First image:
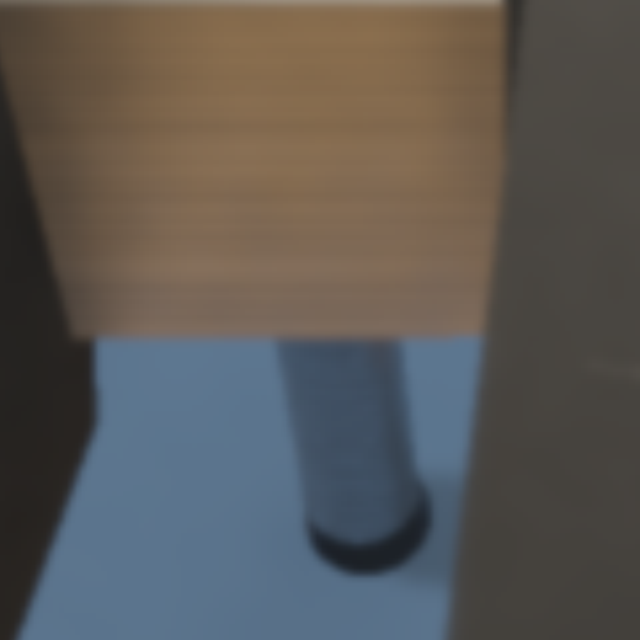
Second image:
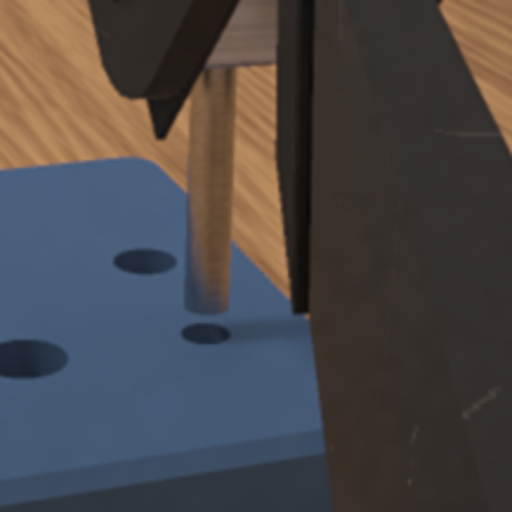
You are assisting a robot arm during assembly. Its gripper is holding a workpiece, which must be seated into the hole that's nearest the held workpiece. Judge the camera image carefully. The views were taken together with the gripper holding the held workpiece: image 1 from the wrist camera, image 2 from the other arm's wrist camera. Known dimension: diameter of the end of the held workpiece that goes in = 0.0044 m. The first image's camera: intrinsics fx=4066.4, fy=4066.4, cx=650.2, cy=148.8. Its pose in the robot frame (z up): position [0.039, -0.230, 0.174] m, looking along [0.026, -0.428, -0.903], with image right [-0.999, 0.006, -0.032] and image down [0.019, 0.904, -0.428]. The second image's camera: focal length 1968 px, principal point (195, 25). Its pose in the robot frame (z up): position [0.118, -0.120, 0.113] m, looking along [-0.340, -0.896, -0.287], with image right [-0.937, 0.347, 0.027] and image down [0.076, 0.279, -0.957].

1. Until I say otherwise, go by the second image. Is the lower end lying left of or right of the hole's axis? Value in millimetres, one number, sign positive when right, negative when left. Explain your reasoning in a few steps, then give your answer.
Lower end at (206, 307), hole at (205, 333)
Gap along the axis ≈ 2.8 mm
Pushed straight in, it lands at (205, 333)
Its miss has a component of 0.1 px left
Scale that way ≈ 10.23 px/mm
Offset = 0.1 / 10.23 = 0.0 mm
Final answer: 0.0
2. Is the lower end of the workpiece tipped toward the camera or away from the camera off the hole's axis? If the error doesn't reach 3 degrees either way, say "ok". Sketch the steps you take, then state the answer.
Lower end at (206, 307)
20 mm back along its center line: (212, 107)
If it were straight, that would be at (212, 113)
The difference has a component of 6.1 px away from the camera
At about 3.46 px/mm, that's 6.1 / 3.46 = 1.8 mm
Its rear end leans asin(1.8 / 20) = 5° that way, so its lower end points toward the camera
Final answer: Toward
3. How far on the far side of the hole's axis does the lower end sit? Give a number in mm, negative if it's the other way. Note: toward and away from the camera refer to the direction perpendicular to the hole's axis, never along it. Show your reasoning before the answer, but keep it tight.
The second image: lower end at (206, 307), hole at (205, 333)
The first image: lower end at (360, 489), hole at (368, 515)
Let g be the gap along the axis, d the offset away from the second image's camera, and s the offset to the right in the second image
s ≈ 0.0 mm
In the second image it looks 2.6 mm out along the axis: 0.9 g + 0.43 d = 2.6
In the first image it looks 0.0 mm across the axis (right is positive): 0.6 d + 0.8 s = 0.0
Solving: g = 2.9 mm, d = 0.0 mm
Final answer: 0.0
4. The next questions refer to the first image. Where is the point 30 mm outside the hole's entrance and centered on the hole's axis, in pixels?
(277, 183)
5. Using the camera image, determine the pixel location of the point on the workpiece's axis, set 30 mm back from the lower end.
(300, 74)
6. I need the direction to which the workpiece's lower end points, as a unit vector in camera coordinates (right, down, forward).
[0.00, 0.50, 0.87]
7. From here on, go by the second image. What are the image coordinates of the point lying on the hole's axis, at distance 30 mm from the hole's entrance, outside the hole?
(214, 40)
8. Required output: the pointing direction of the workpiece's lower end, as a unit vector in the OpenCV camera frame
[-0.03, 0.98, 0.20]
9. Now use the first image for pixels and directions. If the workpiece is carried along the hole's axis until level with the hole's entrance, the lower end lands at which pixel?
(367, 515)
